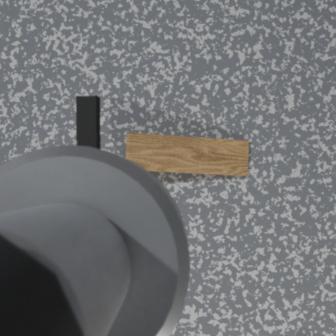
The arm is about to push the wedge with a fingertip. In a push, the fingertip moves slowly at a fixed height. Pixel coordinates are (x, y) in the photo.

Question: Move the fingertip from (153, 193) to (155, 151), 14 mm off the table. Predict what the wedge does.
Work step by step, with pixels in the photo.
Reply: In the photo, it goes mostly up.
The center of mass is at (173, 154).
The push's line passes left of the center of mass.
Pushing up, left of the center of mass, turns it clockwise.
Answer: It slides, and turns clockwise by about 20° (seen from above).
